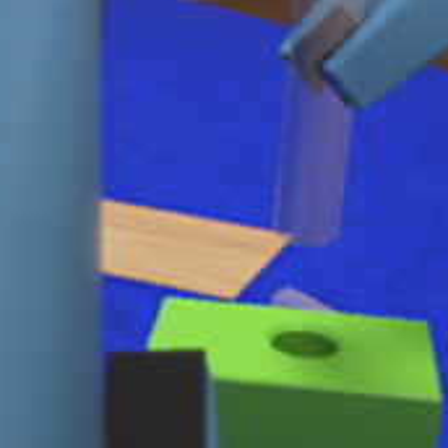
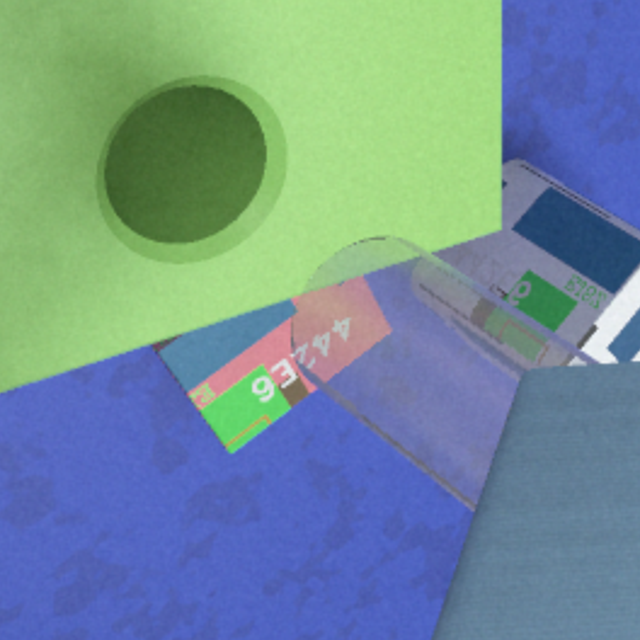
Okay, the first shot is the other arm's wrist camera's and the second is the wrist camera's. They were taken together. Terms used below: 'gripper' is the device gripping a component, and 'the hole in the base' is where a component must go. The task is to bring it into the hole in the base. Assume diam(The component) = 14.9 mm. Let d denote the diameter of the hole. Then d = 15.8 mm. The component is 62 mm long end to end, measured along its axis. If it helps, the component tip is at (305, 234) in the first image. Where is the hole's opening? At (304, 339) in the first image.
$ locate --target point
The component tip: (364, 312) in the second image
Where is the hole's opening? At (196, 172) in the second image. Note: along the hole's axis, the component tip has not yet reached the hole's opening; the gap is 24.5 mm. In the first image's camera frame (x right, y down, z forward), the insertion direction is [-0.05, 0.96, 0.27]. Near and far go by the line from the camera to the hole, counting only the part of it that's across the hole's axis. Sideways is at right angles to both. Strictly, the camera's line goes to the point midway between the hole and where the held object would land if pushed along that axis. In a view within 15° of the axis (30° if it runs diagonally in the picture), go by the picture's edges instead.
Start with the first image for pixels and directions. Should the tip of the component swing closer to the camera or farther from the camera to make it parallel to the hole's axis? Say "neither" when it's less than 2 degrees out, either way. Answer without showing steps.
Closer

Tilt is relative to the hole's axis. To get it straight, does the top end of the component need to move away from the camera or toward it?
Away

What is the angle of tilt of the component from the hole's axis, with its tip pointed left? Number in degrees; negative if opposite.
+1.1

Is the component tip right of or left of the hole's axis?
Left

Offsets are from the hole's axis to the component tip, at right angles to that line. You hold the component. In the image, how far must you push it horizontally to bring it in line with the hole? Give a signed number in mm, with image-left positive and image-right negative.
-2 mm

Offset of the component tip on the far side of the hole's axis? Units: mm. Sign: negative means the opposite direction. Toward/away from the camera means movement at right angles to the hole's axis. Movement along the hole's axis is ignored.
+4

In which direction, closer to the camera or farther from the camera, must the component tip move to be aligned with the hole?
Closer
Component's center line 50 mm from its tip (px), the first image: (327, 22)
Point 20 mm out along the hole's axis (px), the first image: (311, 259)
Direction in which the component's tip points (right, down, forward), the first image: [-0.07, 0.95, 0.31]
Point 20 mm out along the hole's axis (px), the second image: (314, 259)
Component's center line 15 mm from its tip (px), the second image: (465, 385)
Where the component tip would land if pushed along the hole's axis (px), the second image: (219, 204)
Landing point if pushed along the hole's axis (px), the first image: (297, 331)
